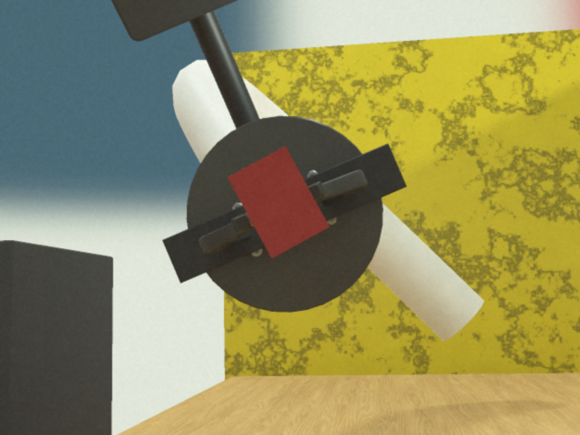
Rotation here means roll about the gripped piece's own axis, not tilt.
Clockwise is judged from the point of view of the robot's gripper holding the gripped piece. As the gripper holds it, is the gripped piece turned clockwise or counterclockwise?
Clockwise
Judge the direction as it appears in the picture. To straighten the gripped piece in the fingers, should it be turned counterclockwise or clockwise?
Clockwise
